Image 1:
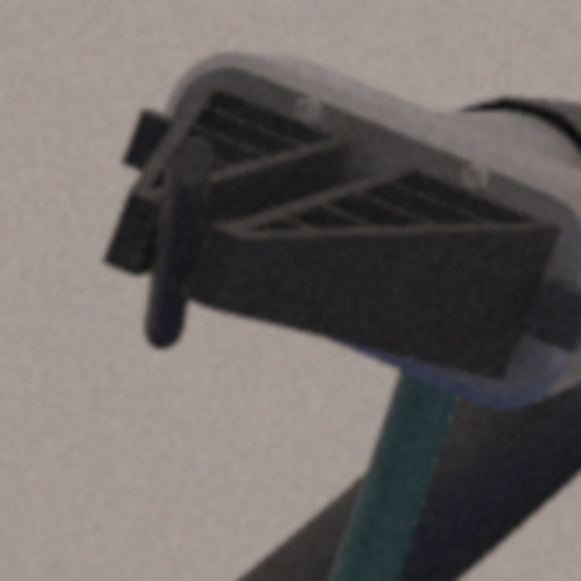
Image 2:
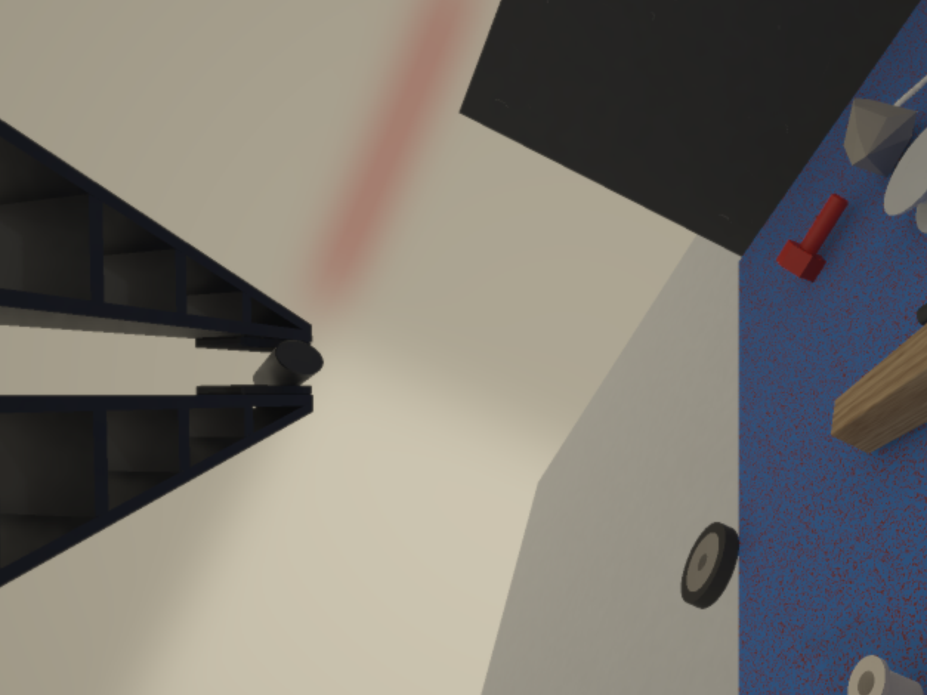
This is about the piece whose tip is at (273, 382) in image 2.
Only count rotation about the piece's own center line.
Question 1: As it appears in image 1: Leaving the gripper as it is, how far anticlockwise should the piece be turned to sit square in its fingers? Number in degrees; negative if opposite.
-21
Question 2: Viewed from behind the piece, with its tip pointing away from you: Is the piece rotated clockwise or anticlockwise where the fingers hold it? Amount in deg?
Clockwise, 21 deg
